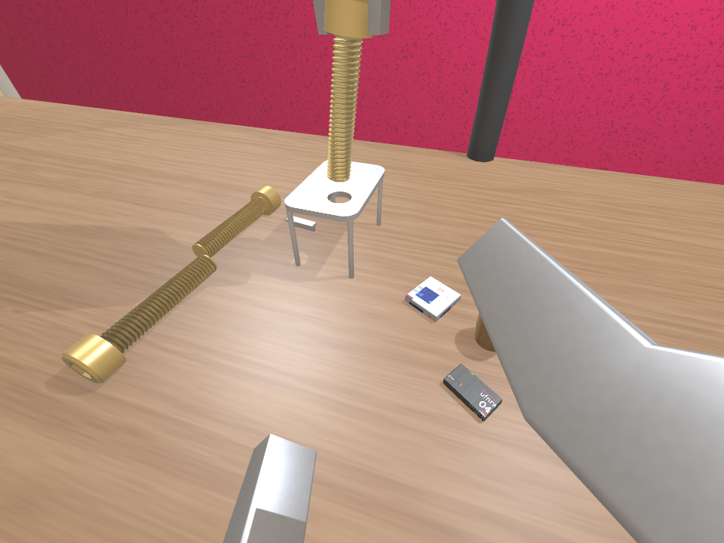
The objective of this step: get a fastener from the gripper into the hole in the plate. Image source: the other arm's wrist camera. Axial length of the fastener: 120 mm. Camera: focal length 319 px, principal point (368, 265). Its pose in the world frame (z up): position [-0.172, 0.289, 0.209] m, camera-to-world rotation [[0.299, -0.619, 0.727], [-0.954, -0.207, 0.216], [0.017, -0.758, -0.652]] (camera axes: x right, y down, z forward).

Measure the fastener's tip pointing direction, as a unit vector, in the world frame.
[0.00, 0.12, -0.99]

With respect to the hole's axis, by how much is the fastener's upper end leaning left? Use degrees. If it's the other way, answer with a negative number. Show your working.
Tip at (338, 176)
50 mm back along its center line: (342, 115)
If it were straight, that would be at (335, 114)
The difference has a component of 7.2 px right
At about 1.34 px/mm, that's 7.2 / 1.34 = 5.4 mm
Its upper end leans asin(5.4 / 50) = 6° that way, so its tip points left
Final answer: -6

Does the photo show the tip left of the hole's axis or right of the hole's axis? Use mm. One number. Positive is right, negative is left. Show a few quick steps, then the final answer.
Tip at (338, 176), hole at (339, 197)
Gap along the axis ≈ 18.5 mm
Pushed straight in, it lands at (339, 196)
Its miss has a component of 0.3 px left
Scale that way ≈ 1.13 px/mm
Offset = 0.3 / 1.13 = 0.3 mm
Final answer: -0.3

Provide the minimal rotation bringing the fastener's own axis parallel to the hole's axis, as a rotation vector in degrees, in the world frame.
[-7, 0, 0]

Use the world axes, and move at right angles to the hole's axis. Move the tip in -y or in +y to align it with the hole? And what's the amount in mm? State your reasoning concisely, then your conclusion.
Move right ≈ 0.2 mm, along [0.38, -0.92, 0.00]
Move away from the camera ≈ -1.5 mm, along [0.92, 0.38, 0.00]
y: 0.2 × -0.92 + -1.5 × 0.38 = -0.8 mm
Final answer: 0.8 mm -y

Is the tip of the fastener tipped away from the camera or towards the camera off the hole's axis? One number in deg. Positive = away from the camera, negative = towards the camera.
3

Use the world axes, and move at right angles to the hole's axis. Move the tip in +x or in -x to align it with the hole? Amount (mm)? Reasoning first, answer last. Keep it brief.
Move right ≈ 0.2 mm, along [0.38, -0.92, 0.00]
Move away from the camera ≈ -1.5 mm, along [0.92, 0.38, 0.00]
x: 0.2 × 0.38 + -1.5 × 0.92 = -1.3 mm
Final answer: 1.3 mm -x
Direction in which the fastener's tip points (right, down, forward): [-0.13, 0.73, 0.67]
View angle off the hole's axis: 61 deg
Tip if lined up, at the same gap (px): (338, 177)
